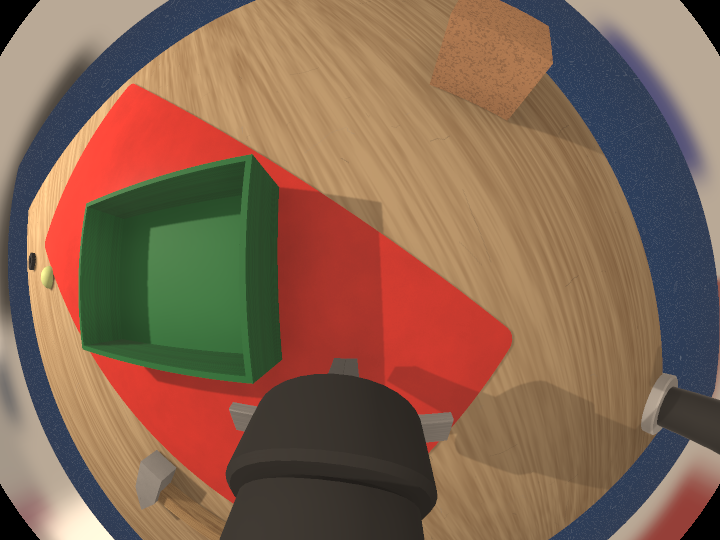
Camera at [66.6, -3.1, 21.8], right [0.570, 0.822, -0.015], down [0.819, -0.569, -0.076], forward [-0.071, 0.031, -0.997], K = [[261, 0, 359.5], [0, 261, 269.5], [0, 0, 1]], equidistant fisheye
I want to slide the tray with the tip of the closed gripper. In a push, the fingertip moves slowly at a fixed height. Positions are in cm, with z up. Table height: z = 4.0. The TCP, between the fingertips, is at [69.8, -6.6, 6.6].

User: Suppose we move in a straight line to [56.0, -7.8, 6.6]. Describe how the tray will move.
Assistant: It slides, and turns counterclockwise by about 25° (seen from above).

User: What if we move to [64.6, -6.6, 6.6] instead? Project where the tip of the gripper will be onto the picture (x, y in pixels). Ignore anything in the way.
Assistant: [296, 295]

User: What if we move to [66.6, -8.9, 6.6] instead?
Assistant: [286, 344]

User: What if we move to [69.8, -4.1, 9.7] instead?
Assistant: [384, 357]

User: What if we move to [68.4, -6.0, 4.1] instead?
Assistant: [344, 335]
